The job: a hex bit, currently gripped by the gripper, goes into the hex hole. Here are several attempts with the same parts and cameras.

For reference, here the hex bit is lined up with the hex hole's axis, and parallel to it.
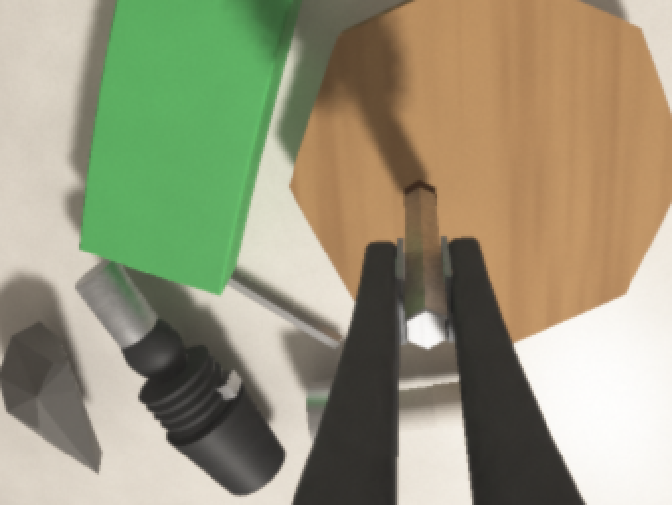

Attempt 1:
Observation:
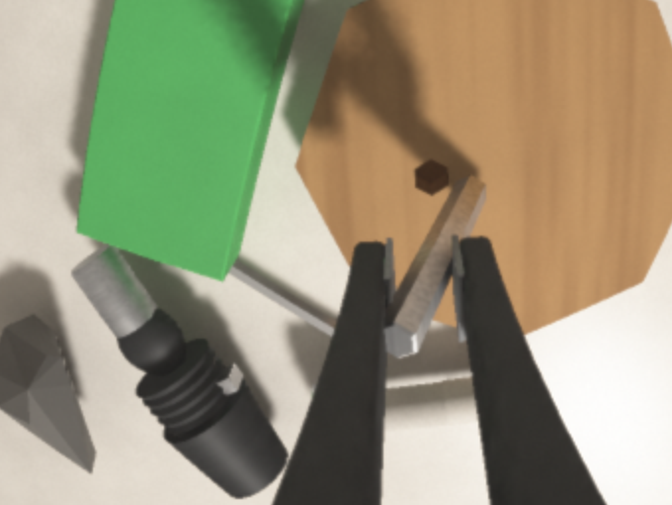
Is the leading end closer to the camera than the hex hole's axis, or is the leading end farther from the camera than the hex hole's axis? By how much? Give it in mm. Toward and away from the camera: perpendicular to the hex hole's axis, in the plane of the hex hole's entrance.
4.1 mm farther

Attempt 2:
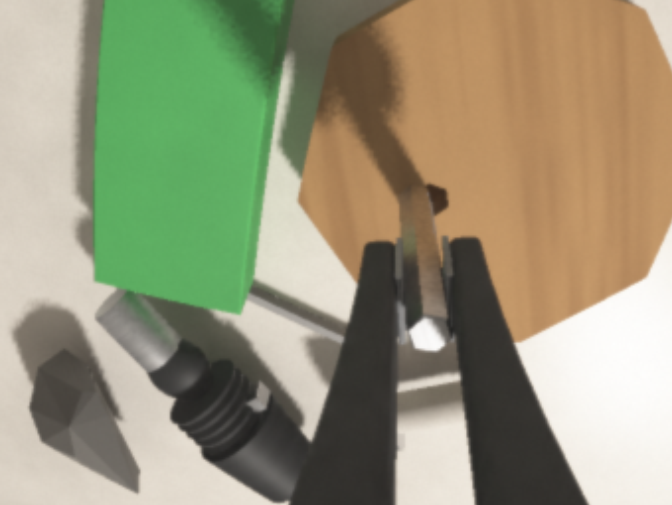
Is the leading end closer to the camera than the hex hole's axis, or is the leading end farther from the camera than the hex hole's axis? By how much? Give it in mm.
0.9 mm closer
